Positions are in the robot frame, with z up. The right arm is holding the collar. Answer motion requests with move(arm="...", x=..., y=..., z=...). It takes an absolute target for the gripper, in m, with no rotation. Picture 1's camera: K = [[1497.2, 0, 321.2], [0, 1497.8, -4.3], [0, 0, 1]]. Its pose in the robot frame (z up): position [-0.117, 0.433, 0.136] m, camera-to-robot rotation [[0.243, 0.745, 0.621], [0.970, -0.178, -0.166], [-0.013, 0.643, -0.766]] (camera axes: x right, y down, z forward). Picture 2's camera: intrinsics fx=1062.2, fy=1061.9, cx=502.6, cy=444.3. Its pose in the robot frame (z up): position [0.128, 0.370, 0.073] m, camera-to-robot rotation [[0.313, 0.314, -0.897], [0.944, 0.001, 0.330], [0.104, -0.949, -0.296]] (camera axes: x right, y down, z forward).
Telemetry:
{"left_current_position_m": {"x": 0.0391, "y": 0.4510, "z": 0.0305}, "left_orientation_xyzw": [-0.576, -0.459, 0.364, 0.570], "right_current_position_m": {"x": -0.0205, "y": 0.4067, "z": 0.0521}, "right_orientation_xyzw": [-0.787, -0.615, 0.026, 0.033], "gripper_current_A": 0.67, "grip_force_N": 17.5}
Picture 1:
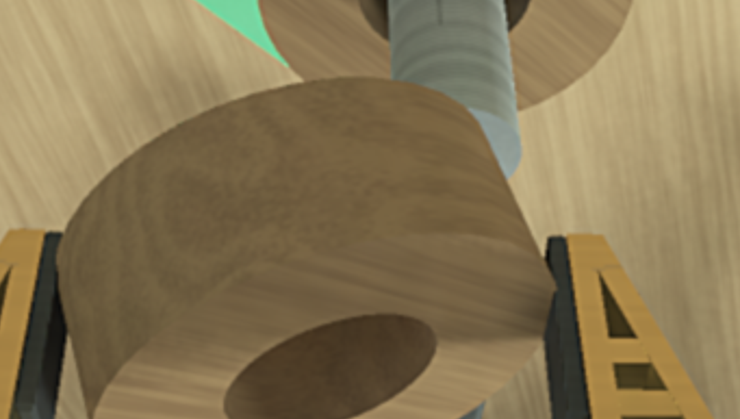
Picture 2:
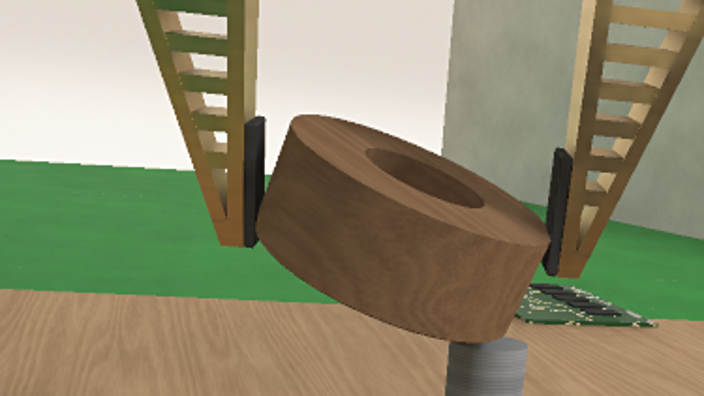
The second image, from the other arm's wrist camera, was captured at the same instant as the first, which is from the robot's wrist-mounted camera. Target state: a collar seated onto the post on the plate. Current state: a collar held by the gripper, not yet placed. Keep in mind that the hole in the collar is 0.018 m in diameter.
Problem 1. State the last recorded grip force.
17.5 N
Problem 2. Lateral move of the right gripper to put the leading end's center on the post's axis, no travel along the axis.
move(arm="right", x=-0.0164, y=0.4222, z=0.0521)
